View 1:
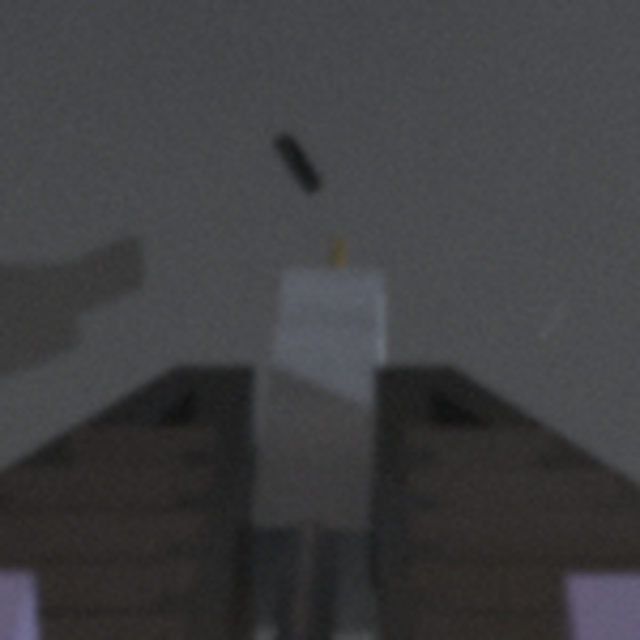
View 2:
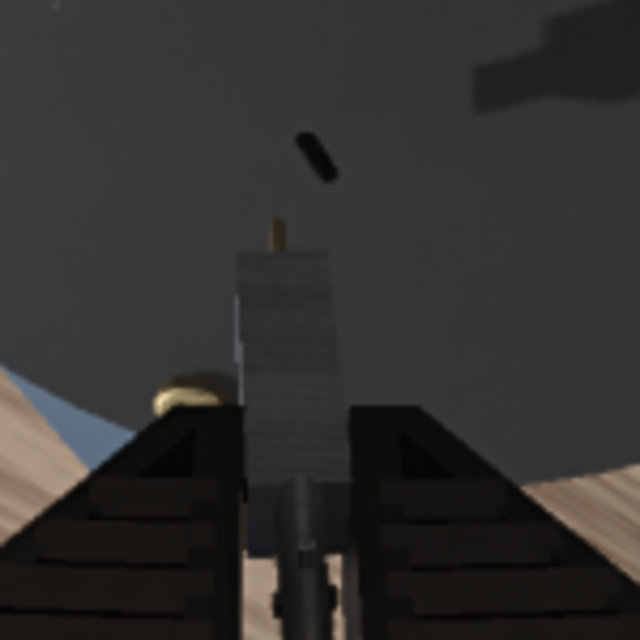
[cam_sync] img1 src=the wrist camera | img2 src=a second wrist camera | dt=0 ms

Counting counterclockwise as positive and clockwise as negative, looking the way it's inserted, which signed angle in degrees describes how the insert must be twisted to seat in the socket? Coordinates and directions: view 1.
28°
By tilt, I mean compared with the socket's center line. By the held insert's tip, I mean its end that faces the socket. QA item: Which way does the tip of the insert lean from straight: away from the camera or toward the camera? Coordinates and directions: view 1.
The tip leans 2° toward the camera.
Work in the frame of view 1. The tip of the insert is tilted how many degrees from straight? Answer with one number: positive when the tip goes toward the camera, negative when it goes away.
+2°
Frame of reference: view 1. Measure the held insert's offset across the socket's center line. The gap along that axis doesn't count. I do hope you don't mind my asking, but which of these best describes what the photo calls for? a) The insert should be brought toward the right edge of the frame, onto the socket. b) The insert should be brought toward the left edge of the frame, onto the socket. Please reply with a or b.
b
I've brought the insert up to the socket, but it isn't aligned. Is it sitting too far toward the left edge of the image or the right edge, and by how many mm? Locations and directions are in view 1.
The right edge, 2.0 mm
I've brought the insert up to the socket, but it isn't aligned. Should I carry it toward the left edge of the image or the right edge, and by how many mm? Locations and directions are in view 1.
The left edge, 2.0 mm
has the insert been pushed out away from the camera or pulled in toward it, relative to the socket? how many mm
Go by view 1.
pushed out away from the camera, 1.3 mm
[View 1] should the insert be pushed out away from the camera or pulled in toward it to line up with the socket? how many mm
pulled in toward the camera, 1.3 mm
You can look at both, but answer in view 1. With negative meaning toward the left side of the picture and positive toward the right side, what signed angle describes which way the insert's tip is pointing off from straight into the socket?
+8°
